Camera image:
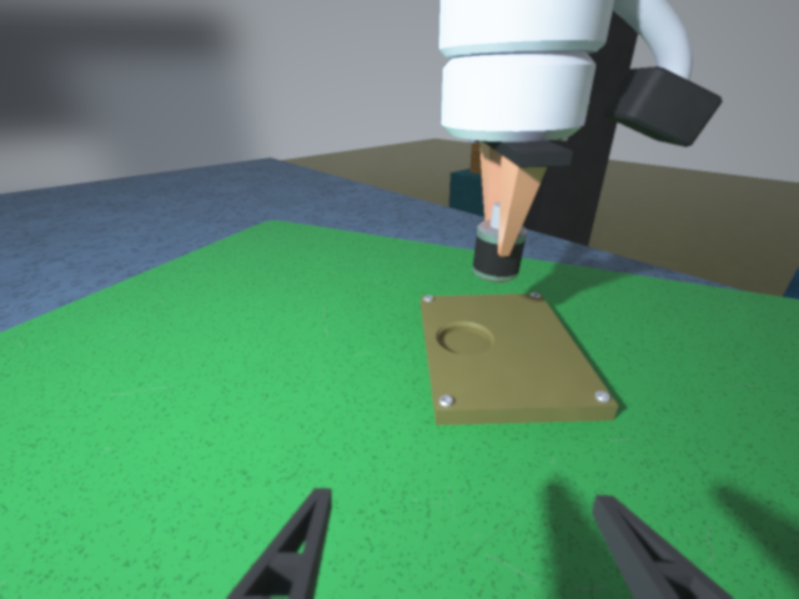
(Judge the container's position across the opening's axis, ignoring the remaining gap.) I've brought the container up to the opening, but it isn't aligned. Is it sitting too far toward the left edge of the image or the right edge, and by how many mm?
The right edge, 14 mm
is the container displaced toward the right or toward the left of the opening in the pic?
toward the right
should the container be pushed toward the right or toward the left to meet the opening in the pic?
toward the left
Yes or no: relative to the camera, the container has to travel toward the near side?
Yes
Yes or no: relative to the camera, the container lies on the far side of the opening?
Yes
